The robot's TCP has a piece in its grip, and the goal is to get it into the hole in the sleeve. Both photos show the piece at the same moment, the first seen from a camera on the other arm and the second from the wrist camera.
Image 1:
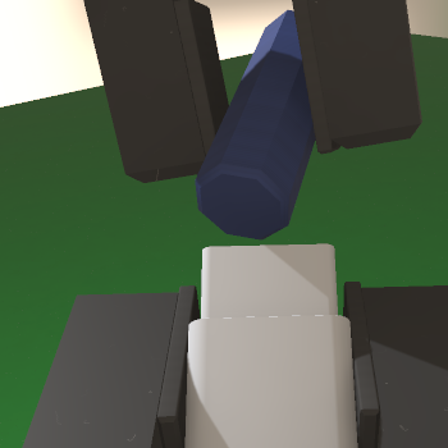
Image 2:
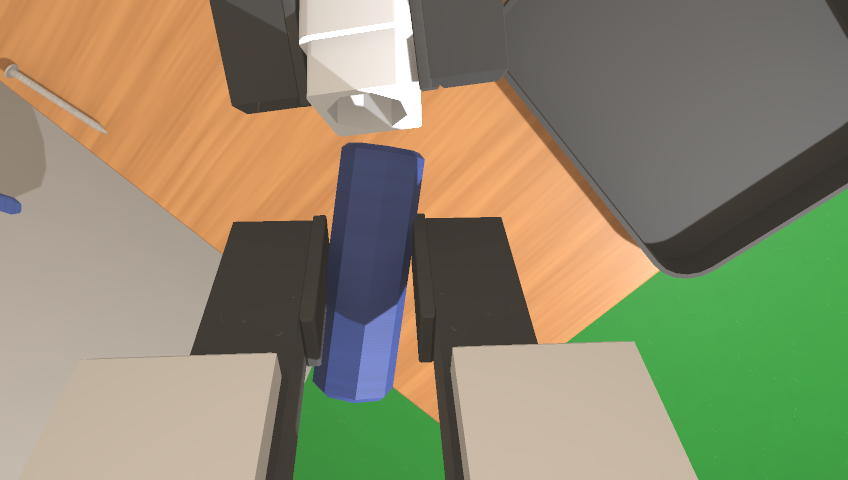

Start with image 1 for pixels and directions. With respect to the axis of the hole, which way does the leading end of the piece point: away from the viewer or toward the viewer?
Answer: Toward
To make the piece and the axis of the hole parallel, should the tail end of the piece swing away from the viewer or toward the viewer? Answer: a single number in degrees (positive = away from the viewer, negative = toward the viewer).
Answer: -16
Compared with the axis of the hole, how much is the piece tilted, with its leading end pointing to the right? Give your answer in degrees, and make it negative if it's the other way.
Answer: -14
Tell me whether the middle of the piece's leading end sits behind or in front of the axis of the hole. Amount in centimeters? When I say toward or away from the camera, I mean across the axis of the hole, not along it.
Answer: In front, 0.3 cm
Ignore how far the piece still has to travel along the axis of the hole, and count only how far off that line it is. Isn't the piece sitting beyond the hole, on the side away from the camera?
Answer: No
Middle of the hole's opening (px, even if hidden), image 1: (270, 274)
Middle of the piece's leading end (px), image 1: (240, 208)
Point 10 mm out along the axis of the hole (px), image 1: (269, 213)
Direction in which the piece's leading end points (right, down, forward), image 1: [-0.18, 0.76, -0.62]
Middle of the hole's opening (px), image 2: (367, 112)
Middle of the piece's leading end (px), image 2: (384, 147)
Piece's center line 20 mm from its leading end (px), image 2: (369, 259)
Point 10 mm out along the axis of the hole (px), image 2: (368, 163)
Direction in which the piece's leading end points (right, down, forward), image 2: [0.14, -0.98, -0.10]
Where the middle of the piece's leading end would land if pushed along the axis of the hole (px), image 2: (383, 101)
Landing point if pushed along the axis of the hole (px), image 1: (240, 263)
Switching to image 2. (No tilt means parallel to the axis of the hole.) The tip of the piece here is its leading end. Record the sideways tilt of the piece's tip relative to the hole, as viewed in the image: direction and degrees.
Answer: Right, 9°
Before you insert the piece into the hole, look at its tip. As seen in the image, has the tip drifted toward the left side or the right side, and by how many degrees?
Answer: The right side, 9 degrees
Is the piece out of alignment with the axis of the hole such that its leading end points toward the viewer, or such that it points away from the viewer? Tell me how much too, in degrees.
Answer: Toward, 20°
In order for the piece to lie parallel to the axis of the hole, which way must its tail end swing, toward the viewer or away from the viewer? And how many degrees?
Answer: Toward, 20°
